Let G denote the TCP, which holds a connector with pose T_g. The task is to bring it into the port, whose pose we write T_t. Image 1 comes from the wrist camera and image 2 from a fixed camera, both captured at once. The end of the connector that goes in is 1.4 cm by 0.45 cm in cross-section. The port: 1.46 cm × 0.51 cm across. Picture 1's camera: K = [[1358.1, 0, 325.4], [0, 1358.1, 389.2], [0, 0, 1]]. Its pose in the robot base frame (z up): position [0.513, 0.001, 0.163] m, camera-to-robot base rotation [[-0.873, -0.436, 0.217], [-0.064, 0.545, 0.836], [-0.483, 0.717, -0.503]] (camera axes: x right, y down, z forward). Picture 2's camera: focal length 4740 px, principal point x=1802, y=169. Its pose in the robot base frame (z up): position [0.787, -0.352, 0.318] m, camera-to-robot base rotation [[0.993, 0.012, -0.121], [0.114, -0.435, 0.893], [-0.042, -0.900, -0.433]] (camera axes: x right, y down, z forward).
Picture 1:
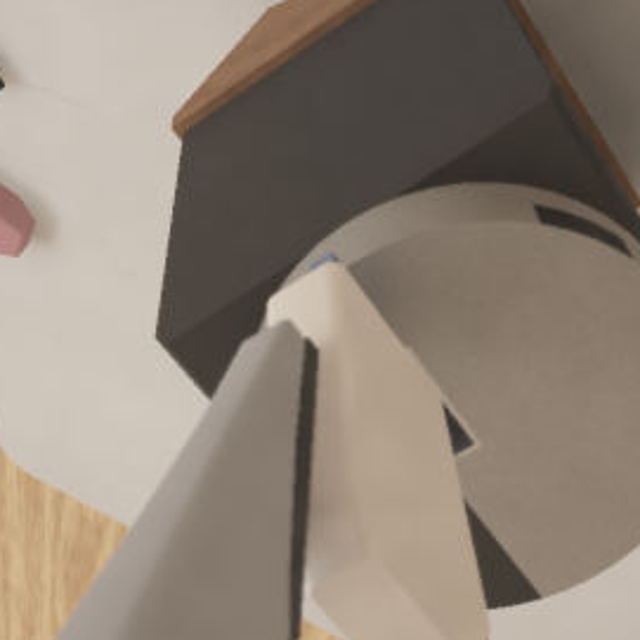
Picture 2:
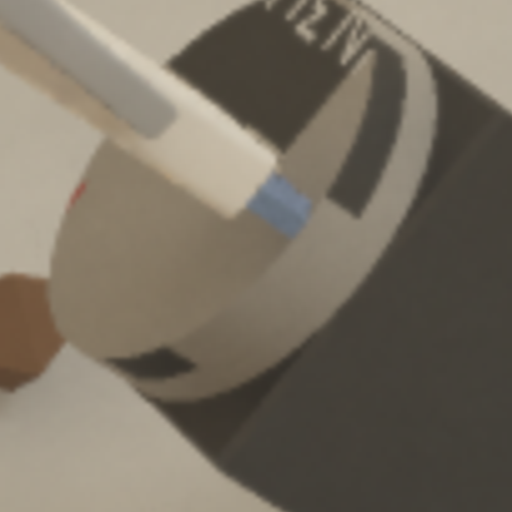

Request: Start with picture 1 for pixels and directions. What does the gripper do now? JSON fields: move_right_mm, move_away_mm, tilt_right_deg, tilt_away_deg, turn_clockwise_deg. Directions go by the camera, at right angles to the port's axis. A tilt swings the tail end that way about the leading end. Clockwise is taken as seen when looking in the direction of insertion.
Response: {"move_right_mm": 5.9, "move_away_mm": 15.0, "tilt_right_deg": 0, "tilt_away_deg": 0, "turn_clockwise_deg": -1}
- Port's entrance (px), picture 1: x=422, y=410
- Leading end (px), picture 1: x=351, y=310
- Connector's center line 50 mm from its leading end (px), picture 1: x=389, y=624
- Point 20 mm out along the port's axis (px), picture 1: x=442, y=517
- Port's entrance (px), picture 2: x=249, y=161
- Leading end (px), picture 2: x=283, y=204
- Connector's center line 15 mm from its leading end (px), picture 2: x=185, y=137
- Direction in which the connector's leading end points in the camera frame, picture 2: [0.53, 0.52, 0.67]
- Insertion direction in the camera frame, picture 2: [0.53, 0.52, 0.67]
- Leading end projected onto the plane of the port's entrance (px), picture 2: x=295, y=212
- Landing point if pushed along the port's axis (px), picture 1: x=350, y=302
